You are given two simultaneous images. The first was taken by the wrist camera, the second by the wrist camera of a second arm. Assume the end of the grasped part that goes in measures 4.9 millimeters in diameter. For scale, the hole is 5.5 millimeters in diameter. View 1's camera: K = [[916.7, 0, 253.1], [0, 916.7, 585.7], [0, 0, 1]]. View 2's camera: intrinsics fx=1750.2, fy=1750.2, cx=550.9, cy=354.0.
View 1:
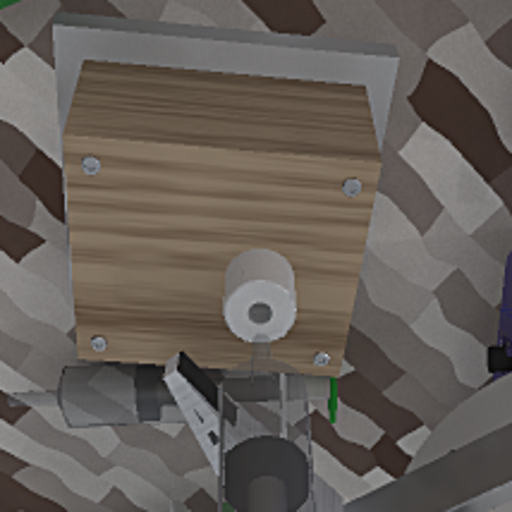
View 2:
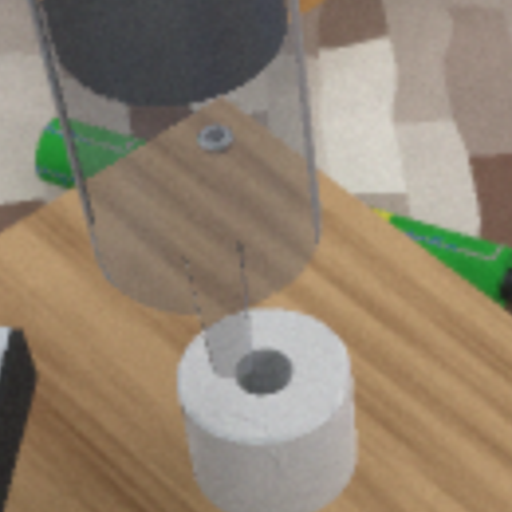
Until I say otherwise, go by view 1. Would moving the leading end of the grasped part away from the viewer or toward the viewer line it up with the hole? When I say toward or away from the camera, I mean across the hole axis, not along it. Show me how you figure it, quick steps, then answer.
View 1: tip at (260, 340), hole at (260, 313)
View 2: tip at (232, 361), hole at (263, 371)
Let g be the gap along the axis, d the offset away from view 1's camera, and s the offset to the right in view 1
s ≈ 0.0 mm
In view 1 it looks 5.7 mm out along the axis: 0.55 g + 0.83 d = 5.7
In view 2 it looks 1.3 mm out along the axis: 0.62 g - 0.52 d - 0.58 s = 1.3
Solving: g = 5.0 mm, d = 3.5 mm
Final answer: Toward

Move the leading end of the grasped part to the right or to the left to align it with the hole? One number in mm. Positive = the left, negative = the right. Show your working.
Tip at (260, 340), hole at (260, 313)
Gap along the axis ≈ 5.0 mm
Pushed straight in, it lands at (260, 327)
Its miss has a component of 0.2 px to the right
Scale that way ≈ 4.48 px/mm
Offset = 0.2 / 4.48 = 0.0 mm
Final answer: 0.0

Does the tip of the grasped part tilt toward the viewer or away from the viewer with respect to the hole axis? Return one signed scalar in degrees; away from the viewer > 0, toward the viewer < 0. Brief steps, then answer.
Tip at (260, 340)
30 mm back along its center line: (264, 432)
If it were straight, that would be at (262, 429)
The difference has a component of 3.2 px away from the viewer
At about 3.85 px/mm, that's 3.2 / 3.85 = 0.8 mm
Its tail end leans asin(0.8 / 30) = 2° that way, so its tip points toward the viewer
Final answer: -2
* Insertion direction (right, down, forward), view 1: [-0.01, -0.77, 0.64]
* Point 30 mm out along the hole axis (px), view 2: (232, 138)
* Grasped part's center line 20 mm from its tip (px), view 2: (204, 212)
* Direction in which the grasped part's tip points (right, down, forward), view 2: [-0.04, 0.60, 0.80]
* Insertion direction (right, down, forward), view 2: [-0.04, 0.63, 0.78]
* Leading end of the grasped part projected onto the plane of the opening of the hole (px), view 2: (237, 395)
